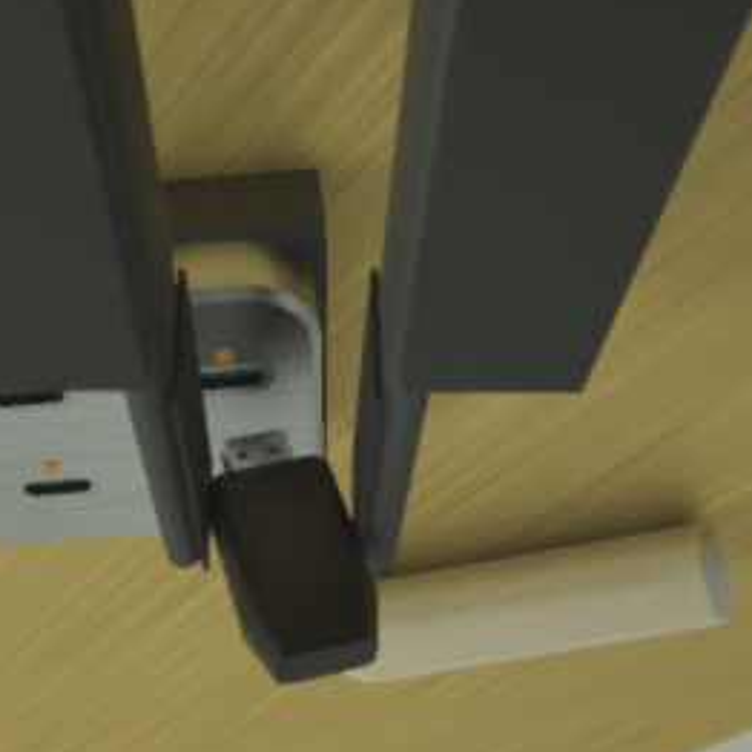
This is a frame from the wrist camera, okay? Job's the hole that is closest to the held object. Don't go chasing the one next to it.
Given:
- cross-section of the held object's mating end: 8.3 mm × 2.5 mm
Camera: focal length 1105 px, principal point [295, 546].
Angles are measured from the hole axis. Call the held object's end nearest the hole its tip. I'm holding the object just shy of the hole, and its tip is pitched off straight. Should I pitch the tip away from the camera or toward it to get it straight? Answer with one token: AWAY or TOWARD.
TOWARD
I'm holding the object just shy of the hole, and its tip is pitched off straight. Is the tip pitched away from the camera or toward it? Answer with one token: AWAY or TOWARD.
AWAY
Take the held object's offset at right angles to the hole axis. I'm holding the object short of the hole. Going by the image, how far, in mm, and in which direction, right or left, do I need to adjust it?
2.3 mm, left
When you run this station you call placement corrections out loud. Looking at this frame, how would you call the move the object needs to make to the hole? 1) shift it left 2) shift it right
1
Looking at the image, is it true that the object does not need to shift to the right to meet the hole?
Yes
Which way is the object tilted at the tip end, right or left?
Left
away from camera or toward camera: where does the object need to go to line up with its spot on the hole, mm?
toward camera, 6.2 mm
